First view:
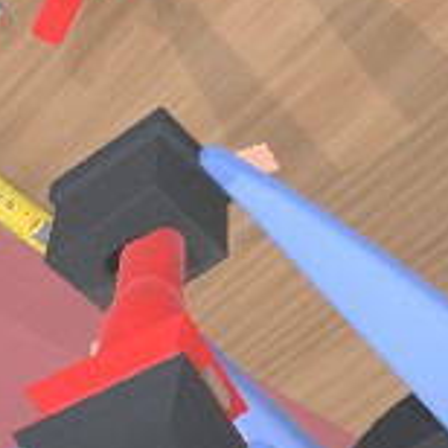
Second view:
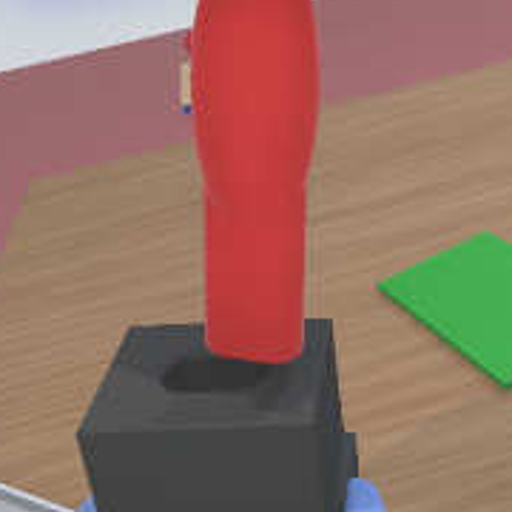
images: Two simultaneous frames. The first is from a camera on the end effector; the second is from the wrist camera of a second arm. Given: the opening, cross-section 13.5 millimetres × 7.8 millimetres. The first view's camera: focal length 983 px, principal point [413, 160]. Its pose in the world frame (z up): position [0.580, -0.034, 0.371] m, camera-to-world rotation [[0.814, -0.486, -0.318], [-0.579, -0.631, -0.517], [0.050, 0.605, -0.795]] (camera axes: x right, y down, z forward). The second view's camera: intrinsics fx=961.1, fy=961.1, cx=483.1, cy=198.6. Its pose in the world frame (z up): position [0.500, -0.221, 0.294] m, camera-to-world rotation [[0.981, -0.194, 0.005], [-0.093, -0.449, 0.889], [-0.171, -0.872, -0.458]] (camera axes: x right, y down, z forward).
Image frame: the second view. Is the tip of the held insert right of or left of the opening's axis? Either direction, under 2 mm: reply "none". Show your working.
Tip at [254, 347], opening at [213, 369]
Gap along the axis ≈ 2.2 mm
Pushed straight in, it lands at [256, 361]
Its miss has a component of 43.4 px right
Scale that way ≈ 7.96 px/mm
Offset = 43.4 / 7.96 = 5.5 mm
Final answer: Right
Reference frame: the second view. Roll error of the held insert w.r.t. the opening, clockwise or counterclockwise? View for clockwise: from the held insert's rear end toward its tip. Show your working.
Across its tip, its midline runs from [210, 340] to [298, 354]
Matched to the opening, that would run from [207, 344] to [300, 349]
So it's rolled about 12° clockwise
Final answer: Clockwise
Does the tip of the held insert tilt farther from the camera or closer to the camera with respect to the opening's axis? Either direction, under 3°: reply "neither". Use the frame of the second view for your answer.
Closer
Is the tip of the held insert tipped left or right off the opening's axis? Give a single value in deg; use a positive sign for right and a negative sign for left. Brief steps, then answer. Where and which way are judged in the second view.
Tip at [254, 347]
30 mm back along its center line: [255, 125]
If it were straight, that would be at [221, 135]
The difference has a component of 36.3 px right
At about 8.71 px/mm, that's 36.3 / 8.71 = 4.2 mm
Its rear end leans asin(4.2 / 30) = 8° that way, so its tip points left
Final answer: -8
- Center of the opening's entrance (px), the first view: [137, 260]
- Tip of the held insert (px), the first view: [153, 249]
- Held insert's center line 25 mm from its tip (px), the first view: [147, 315]
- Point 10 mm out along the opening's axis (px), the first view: [134, 292]
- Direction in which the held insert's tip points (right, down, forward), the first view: [-0.20, -0.38, 0.90]
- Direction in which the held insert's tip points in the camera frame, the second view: [-0.09, 0.94, 0.34]
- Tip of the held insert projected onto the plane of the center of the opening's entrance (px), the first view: [153, 242]
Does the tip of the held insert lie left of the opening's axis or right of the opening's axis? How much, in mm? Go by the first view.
2.8 mm right
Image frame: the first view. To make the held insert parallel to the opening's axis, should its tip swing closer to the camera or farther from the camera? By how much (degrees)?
9° closer
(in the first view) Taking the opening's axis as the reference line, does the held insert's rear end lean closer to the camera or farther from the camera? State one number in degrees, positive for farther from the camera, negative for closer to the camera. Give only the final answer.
-9
